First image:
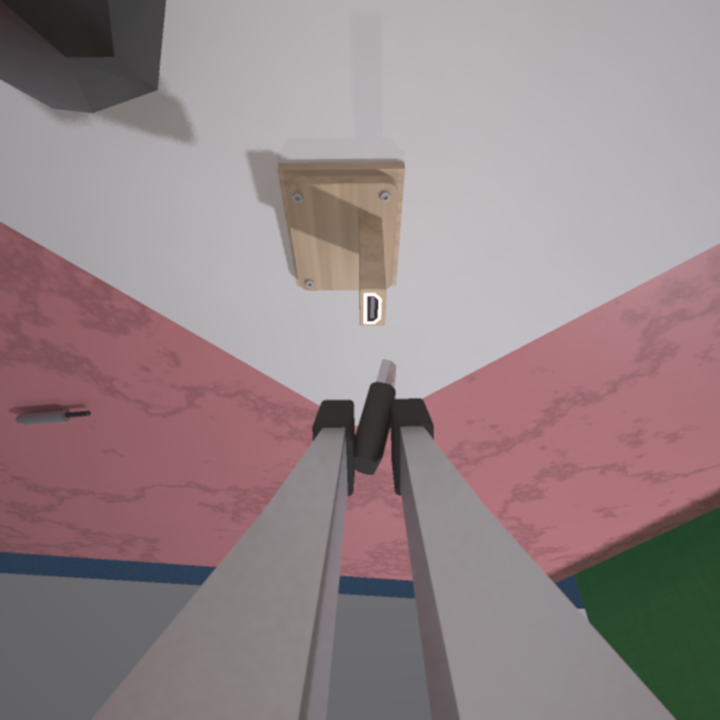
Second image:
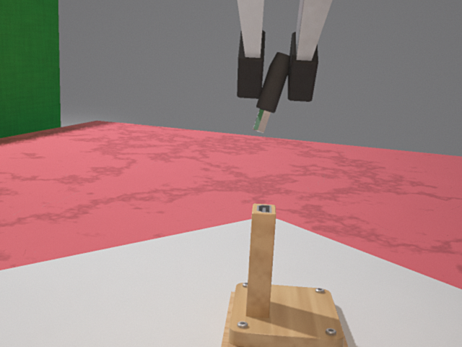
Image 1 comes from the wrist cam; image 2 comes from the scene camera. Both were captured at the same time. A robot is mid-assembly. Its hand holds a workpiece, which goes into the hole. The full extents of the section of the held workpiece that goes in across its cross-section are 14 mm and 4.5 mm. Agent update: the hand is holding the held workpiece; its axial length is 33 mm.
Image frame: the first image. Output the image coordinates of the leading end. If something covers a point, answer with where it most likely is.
(389, 372)

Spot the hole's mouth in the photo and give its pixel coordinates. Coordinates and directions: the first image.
(372, 309)

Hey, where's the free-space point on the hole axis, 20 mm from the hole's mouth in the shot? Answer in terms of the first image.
(373, 349)

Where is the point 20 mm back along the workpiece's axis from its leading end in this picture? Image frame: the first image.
(374, 426)

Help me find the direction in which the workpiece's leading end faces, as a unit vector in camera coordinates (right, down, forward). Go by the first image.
[0.26, -0.79, 0.56]

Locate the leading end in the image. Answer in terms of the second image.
(258, 130)

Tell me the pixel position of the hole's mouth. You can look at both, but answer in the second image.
(264, 208)

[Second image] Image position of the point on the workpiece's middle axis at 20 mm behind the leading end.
(273, 84)

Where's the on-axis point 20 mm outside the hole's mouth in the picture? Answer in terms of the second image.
(267, 163)

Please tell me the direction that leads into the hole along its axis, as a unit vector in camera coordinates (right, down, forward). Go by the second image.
[-0.05, 0.99, 0.15]

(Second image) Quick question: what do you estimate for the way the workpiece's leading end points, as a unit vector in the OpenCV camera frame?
[-0.31, 0.94, 0.12]

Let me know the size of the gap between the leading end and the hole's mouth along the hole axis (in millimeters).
34

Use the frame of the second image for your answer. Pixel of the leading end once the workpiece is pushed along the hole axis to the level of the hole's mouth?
(253, 210)

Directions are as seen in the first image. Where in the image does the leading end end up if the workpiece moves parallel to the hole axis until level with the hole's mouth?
(385, 299)

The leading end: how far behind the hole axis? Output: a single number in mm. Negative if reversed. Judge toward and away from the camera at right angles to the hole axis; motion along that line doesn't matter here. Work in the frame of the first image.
-5

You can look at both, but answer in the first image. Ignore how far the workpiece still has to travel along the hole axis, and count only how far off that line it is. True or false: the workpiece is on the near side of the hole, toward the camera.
True

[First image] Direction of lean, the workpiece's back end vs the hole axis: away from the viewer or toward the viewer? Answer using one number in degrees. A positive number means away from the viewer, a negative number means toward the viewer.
+1.5

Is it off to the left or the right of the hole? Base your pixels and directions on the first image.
right

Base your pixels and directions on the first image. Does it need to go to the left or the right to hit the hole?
left

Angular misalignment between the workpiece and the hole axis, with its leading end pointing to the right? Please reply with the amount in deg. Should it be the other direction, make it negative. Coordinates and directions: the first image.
+15.0

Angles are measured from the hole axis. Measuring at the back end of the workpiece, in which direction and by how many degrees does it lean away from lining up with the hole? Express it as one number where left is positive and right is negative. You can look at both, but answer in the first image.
+15.0°

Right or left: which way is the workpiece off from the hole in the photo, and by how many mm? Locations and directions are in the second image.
Left, 5 mm
